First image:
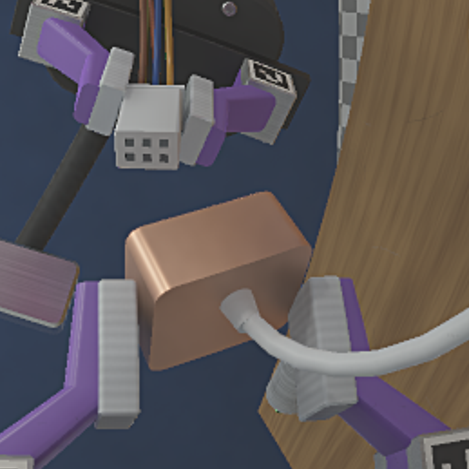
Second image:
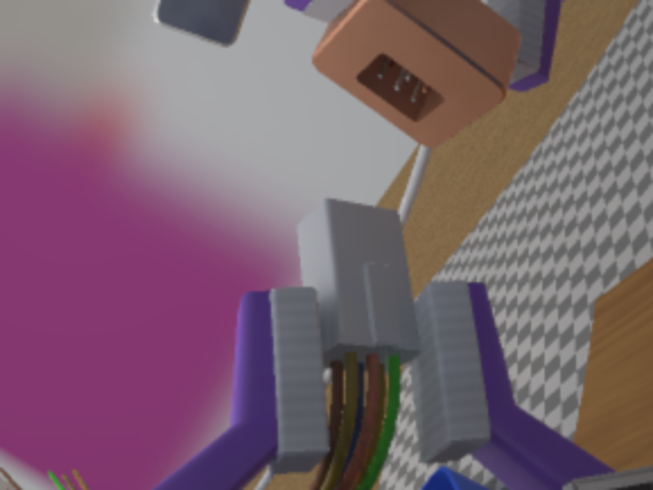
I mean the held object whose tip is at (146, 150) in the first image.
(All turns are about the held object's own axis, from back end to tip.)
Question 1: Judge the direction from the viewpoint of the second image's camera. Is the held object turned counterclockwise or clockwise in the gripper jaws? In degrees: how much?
clockwise, 20 degrees
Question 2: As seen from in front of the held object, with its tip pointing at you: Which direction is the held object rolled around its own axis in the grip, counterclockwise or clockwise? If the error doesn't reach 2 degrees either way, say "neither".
counterclockwise
